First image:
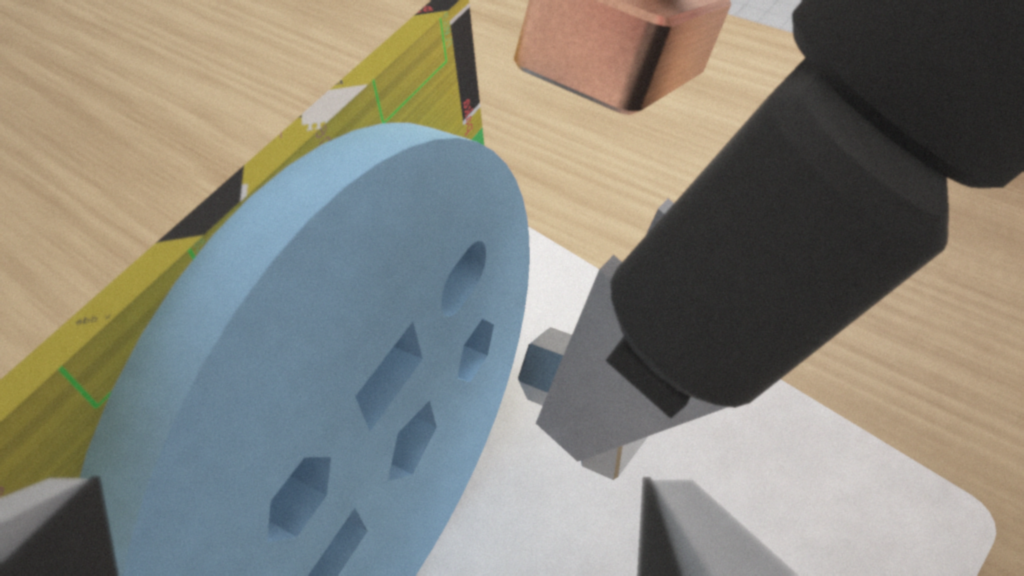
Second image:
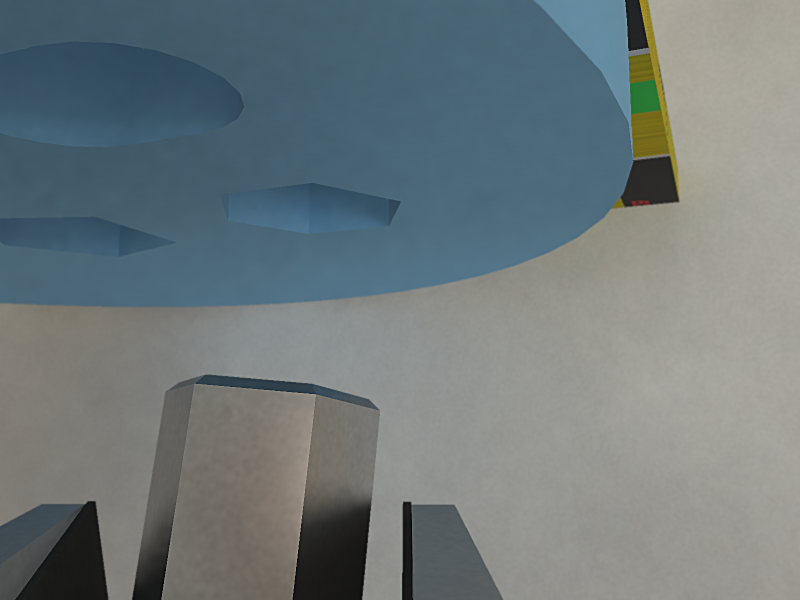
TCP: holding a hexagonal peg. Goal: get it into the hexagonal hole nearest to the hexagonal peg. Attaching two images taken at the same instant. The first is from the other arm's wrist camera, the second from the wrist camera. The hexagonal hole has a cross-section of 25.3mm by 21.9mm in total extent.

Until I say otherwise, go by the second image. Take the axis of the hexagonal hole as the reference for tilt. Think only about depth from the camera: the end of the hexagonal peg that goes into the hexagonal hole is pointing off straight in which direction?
Away from the camera
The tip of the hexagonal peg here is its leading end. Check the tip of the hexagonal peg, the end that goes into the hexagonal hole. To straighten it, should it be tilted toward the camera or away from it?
Toward the camera
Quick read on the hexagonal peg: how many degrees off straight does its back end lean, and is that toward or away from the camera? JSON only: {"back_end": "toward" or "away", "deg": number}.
{"back_end": "toward", "deg": 5}
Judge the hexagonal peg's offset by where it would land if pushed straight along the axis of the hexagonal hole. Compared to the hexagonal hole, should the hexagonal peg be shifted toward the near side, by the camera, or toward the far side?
Toward the far side, 6.9 mm.
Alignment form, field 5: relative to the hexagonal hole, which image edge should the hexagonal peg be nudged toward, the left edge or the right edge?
Right edge
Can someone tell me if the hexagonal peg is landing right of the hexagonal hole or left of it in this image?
It's landing left of it.
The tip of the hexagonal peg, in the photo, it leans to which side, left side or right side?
right
